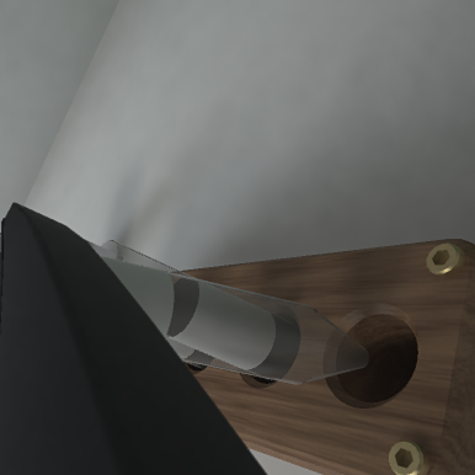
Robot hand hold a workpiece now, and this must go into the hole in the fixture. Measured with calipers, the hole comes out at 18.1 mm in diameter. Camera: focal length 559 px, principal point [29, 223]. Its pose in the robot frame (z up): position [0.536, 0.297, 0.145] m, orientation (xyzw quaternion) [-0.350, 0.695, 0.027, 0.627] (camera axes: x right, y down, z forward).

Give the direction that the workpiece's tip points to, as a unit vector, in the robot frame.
[0.02, -0.20, -0.98]
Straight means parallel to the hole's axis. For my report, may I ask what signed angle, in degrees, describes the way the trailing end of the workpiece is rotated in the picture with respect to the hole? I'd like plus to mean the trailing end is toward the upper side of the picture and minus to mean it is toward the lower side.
-10.9°
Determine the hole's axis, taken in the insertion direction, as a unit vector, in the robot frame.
[0.00, 0.00, -1.00]
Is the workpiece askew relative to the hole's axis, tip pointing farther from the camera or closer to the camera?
closer
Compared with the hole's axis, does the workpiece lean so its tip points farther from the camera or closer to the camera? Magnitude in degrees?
4.0 degrees closer
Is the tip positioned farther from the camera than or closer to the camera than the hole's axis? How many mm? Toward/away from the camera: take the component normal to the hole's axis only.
1 mm closer
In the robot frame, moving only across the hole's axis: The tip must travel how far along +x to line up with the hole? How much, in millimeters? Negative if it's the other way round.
+1
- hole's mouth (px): [367, 354]
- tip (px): [361, 357]
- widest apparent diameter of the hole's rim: 92 px
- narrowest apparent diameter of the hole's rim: 77 px
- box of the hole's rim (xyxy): [329, 311, 411, 399]
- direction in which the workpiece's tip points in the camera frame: [0.96, 0.23, 0.13]
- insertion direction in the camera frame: [0.89, 0.40, 0.21]
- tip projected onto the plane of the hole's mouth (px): [367, 360]
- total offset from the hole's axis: 1 mm
